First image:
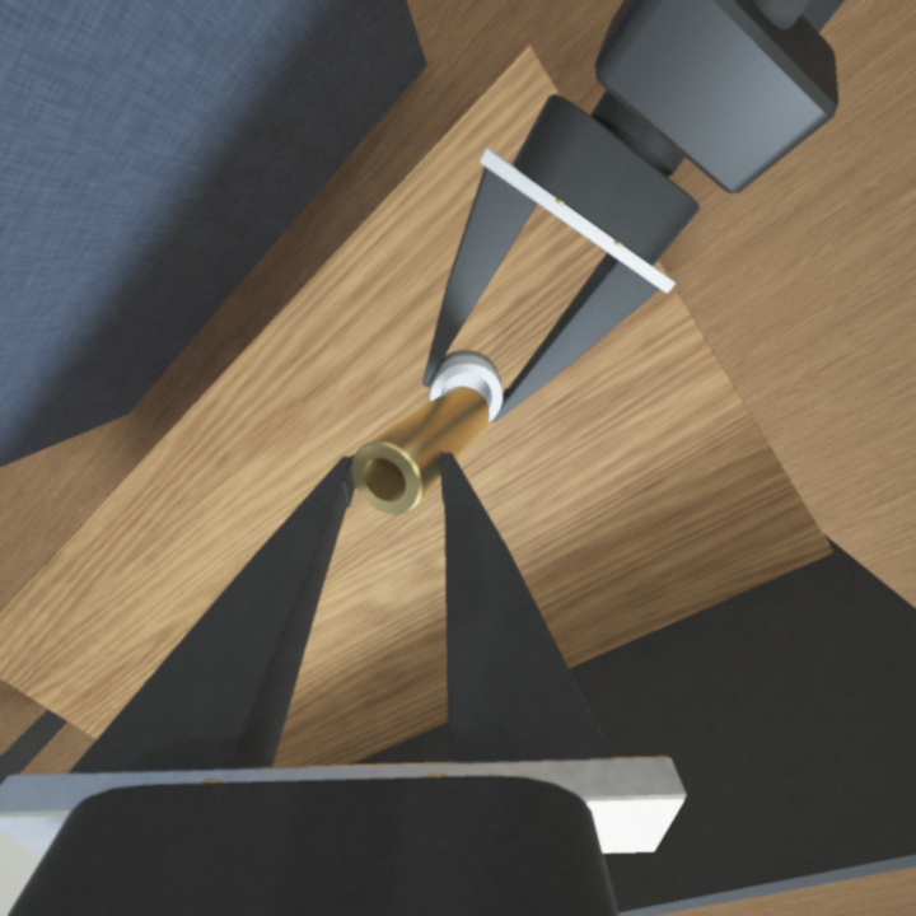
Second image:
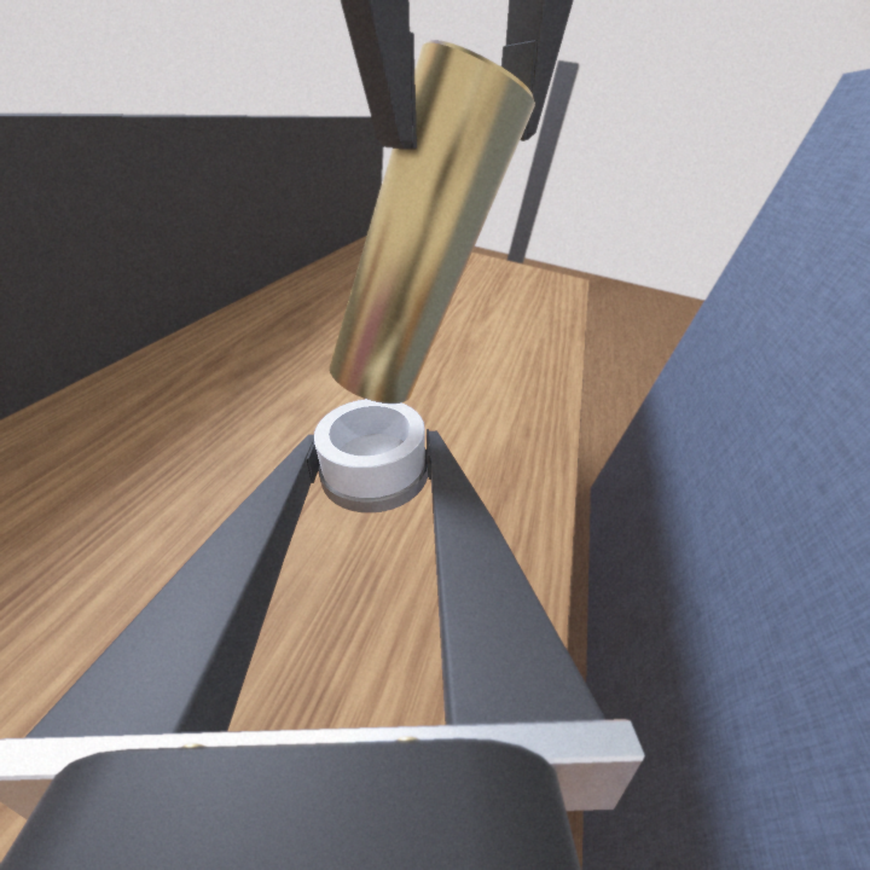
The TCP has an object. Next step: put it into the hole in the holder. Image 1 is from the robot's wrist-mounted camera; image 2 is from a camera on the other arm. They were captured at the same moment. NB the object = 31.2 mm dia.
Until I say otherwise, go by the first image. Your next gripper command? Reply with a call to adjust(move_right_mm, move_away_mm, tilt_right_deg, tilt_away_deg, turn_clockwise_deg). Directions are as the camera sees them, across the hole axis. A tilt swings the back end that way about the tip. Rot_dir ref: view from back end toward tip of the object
adjust(2.7, 1.4, 21, 10, 0)
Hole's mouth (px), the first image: (466, 398)
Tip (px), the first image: (463, 412)
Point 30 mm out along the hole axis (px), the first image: (469, 420)
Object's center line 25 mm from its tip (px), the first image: (447, 426)
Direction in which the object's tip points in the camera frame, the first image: [0.38, -0.38, 0.84]
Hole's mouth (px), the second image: (369, 429)
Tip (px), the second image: (371, 379)
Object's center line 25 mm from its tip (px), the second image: (394, 315)
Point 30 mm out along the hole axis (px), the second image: (360, 362)
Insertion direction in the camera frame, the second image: [0.02, 0.78, 0.63]
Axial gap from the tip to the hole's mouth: 23 mm
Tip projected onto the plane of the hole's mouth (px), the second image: (377, 428)
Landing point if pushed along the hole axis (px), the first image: (461, 397)
